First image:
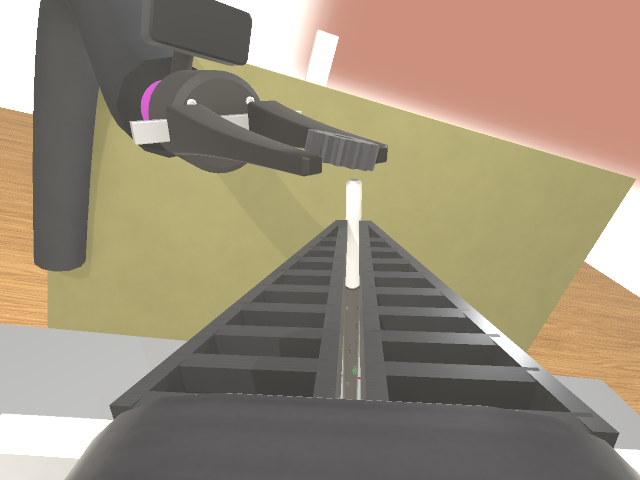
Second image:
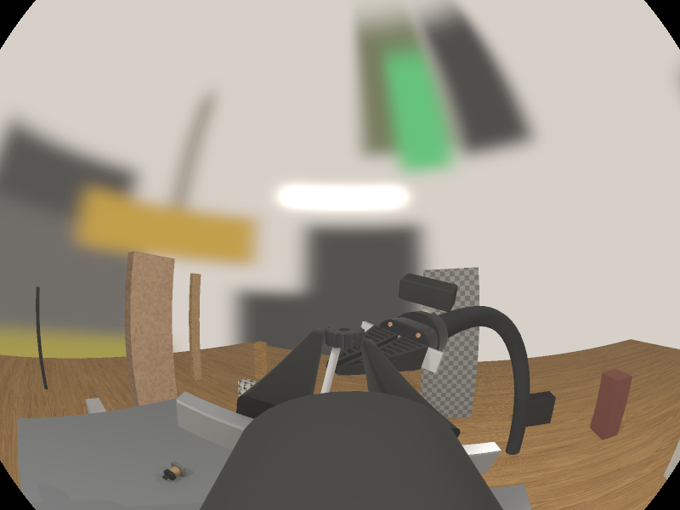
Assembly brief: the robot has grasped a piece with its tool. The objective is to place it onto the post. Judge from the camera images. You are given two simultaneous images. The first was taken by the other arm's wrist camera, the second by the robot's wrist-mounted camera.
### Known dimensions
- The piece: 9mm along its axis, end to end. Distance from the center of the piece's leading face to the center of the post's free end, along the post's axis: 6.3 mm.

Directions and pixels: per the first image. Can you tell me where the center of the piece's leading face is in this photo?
[338, 161]
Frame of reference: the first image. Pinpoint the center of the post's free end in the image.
[354, 179]
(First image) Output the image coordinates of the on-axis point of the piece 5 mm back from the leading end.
[341, 148]
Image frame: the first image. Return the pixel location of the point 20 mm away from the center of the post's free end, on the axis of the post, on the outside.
[355, 122]
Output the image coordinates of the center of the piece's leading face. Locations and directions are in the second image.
[344, 342]
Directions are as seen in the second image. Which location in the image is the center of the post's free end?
[336, 347]
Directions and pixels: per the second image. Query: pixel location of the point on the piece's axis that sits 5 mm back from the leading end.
[344, 335]
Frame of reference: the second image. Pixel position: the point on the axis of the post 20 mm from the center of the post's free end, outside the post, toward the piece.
[343, 320]
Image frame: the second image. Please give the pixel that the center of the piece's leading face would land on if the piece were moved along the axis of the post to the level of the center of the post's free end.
[342, 350]
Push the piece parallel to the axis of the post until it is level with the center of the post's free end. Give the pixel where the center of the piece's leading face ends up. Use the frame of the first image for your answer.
[338, 179]
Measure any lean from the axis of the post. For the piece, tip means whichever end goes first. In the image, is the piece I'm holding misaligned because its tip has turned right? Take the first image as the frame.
No
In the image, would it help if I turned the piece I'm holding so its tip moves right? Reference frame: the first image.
Yes
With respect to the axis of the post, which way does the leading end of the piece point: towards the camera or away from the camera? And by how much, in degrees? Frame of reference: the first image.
towards, 4°
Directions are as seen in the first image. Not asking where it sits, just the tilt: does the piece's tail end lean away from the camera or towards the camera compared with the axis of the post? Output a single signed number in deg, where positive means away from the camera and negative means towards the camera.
+4
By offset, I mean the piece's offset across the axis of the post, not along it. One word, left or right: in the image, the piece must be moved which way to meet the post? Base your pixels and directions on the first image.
right
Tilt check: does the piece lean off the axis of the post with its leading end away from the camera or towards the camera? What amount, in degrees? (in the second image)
towards, 4°
